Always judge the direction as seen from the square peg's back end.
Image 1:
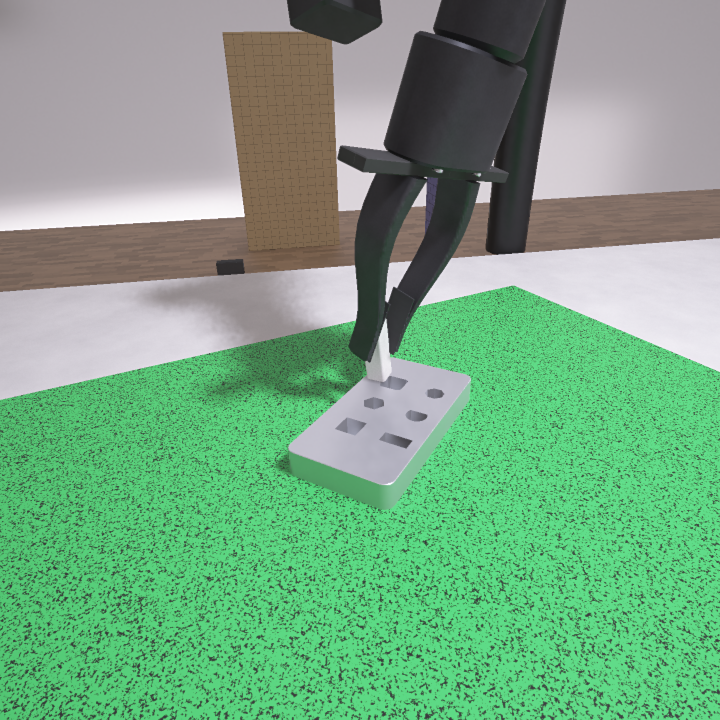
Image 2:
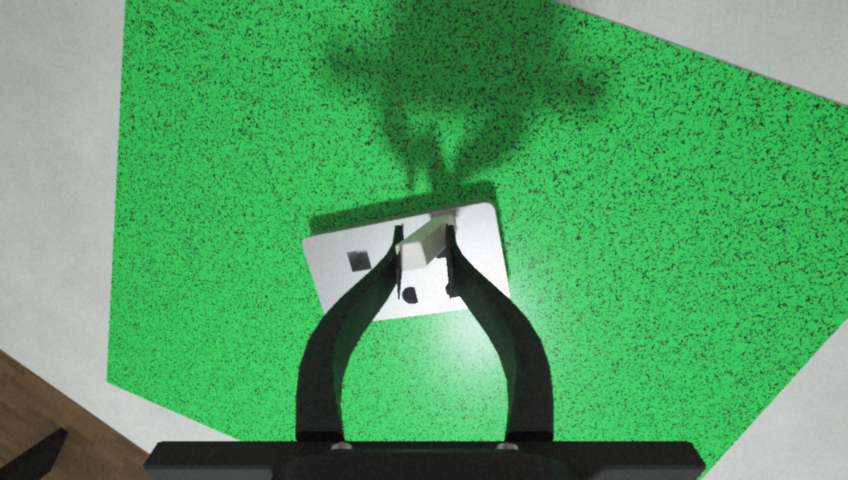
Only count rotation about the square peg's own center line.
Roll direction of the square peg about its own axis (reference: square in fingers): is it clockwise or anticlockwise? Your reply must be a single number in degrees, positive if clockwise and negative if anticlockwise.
-16.2

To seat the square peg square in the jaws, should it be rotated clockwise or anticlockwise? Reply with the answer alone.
clockwise
